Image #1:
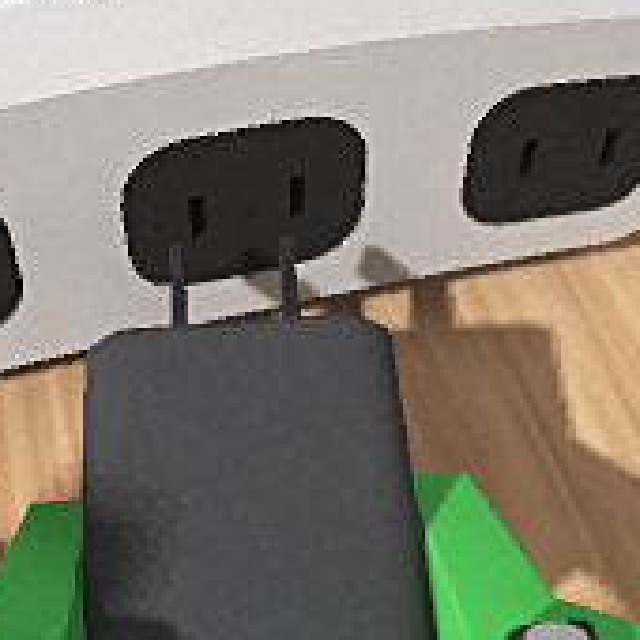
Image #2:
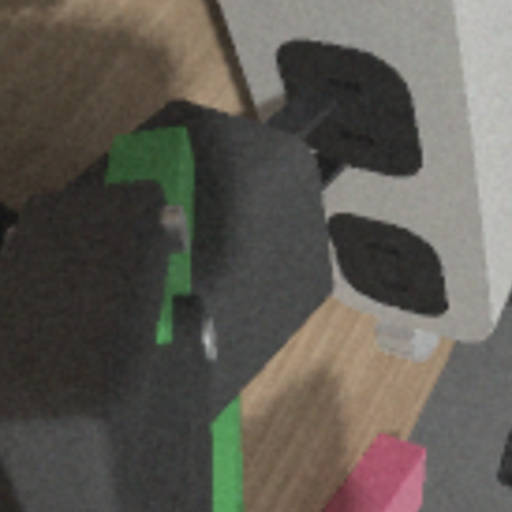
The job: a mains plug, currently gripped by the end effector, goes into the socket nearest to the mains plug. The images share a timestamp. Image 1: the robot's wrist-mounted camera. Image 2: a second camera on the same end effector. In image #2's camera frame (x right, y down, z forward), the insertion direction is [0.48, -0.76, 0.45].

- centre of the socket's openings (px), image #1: x=248, y=206
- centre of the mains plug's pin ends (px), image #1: x=231, y=252
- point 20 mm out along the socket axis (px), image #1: x=293, y=321
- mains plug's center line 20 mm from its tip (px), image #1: x=241, y=396
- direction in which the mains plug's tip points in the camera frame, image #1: [-0.11, -0.90, 0.43]
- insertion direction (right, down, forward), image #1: [-0.31, -0.81, 0.50]
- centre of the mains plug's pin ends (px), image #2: x=326, y=128
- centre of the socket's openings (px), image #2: x=349, y=112
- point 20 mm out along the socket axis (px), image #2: x=296, y=200
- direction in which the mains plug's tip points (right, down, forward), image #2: [0.62, -0.59, 0.52]
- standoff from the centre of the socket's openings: 7.6 mm
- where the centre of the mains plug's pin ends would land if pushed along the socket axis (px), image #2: x=346, y=95
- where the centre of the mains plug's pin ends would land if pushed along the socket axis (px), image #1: x=217, y=211
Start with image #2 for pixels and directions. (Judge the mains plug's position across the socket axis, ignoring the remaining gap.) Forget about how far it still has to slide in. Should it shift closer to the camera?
No
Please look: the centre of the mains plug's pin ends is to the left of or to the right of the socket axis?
left
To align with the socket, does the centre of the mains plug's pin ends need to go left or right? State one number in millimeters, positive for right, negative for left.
1.8
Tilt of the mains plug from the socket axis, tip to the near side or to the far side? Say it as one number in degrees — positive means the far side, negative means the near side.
6
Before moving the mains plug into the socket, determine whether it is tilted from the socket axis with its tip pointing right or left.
right
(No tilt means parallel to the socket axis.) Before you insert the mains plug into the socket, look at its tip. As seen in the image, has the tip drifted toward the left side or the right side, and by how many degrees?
The right side, 12 degrees
